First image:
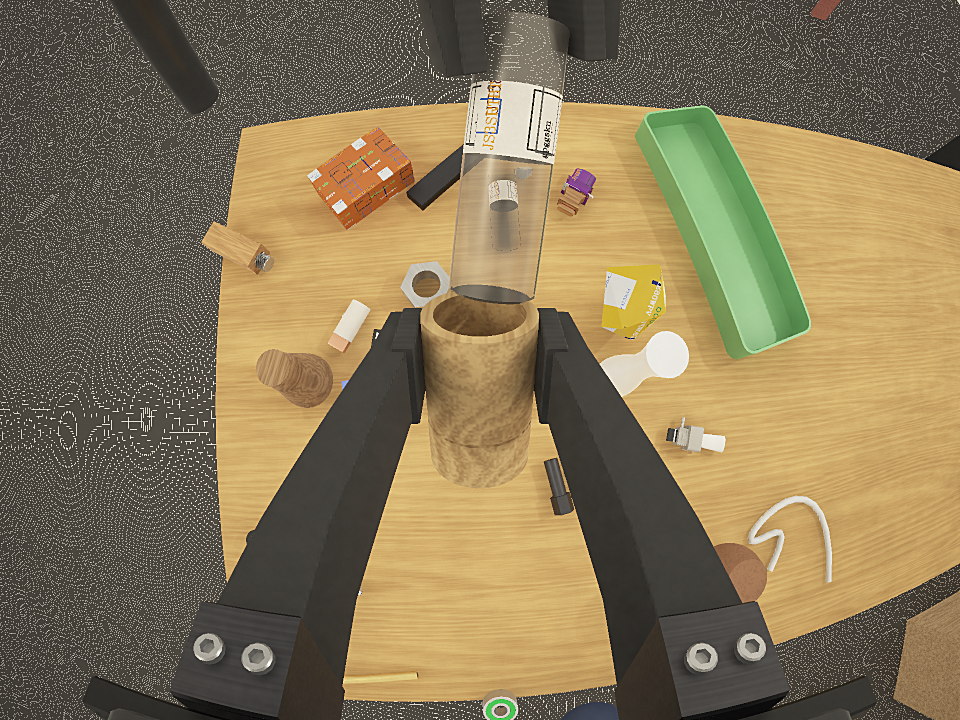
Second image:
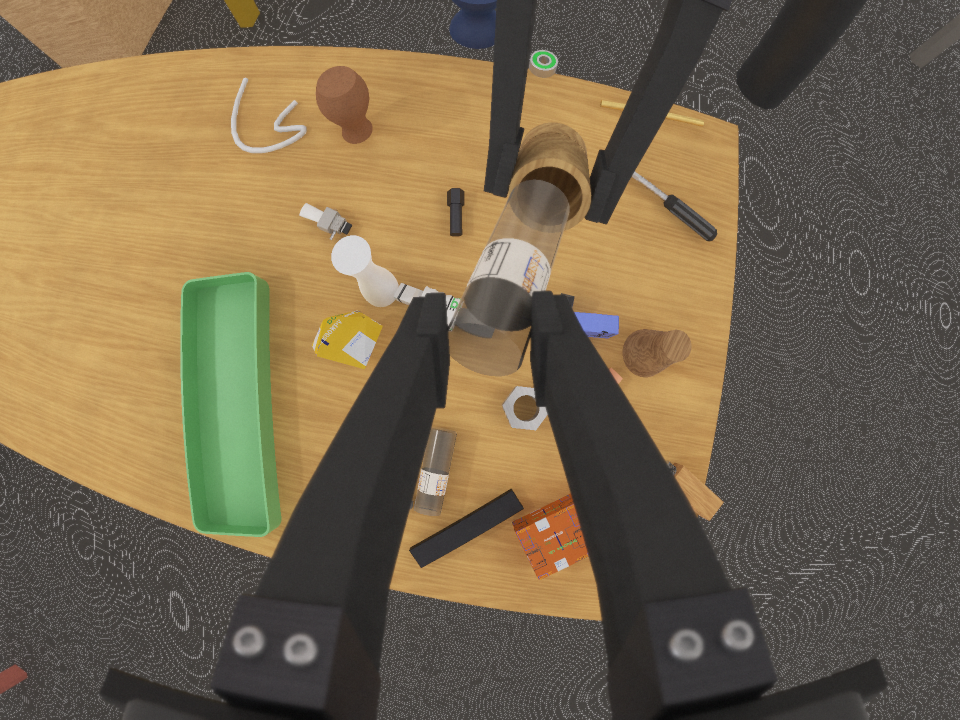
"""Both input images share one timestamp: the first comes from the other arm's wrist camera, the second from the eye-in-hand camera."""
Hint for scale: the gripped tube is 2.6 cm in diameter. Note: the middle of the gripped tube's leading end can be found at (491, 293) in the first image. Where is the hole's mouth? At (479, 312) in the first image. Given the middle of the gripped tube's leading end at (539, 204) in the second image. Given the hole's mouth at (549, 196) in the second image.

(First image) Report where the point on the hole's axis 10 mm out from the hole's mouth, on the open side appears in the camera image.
(479, 282)
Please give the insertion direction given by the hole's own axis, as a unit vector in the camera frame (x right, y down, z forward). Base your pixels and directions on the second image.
[0.16, -0.68, 0.72]
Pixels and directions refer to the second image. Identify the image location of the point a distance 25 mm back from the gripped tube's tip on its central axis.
(525, 240)
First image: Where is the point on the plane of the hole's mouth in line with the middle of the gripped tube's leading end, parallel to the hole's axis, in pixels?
(491, 309)
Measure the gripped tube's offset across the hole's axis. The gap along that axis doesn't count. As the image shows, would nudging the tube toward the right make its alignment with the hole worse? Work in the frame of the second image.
No
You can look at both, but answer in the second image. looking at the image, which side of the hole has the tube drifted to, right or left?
left
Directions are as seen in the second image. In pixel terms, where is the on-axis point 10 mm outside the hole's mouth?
(548, 206)
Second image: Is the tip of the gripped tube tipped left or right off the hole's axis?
Right
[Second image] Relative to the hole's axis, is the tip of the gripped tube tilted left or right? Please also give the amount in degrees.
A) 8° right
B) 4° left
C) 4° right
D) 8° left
A
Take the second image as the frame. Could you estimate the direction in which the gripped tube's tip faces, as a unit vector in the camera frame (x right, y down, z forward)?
[0.30, -0.78, 0.55]
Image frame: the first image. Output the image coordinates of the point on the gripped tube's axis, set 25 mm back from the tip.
(502, 210)
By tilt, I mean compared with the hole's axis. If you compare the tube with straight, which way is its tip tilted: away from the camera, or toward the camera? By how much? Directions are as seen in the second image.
Toward the camera, 11 degrees
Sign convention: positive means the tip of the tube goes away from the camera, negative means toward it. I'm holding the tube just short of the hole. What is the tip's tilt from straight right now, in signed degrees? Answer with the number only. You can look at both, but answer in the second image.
-11
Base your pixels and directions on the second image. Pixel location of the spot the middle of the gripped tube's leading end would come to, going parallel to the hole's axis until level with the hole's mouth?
(540, 199)
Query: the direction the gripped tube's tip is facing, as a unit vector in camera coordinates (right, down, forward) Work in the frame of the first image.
[-0.11, 0.93, 0.35]
